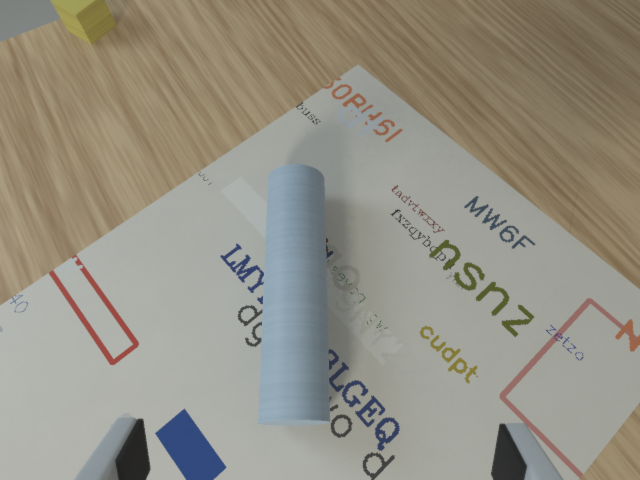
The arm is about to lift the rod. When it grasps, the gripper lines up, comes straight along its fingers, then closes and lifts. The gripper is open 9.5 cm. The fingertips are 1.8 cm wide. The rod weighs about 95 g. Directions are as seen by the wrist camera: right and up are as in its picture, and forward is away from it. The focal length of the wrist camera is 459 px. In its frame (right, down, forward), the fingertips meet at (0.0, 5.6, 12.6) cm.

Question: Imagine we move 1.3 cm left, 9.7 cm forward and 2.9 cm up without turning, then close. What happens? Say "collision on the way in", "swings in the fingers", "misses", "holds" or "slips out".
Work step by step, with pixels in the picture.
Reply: Open fingertips: (196, 295) and (391, 297)
Their height above the table: 2.5 cm
Way in: clear.
The fingers overlap it by 1.9 cm from their tips.
Width at the pads: 3.1 cm
Once gripped, the pads press on it about 15° from head-on.
Weight: about 95 g
Center of mass: (295, 287)
The pads can hold that.
Answer: holds

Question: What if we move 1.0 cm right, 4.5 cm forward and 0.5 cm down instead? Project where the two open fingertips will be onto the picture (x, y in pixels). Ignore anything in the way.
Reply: (220, 402) and (475, 405)

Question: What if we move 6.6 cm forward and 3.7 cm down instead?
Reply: (206, 461) and (434, 464)

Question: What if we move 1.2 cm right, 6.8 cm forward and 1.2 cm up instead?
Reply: (236, 344) and (462, 346)

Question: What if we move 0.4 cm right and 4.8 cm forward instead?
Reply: (205, 387) and (456, 390)
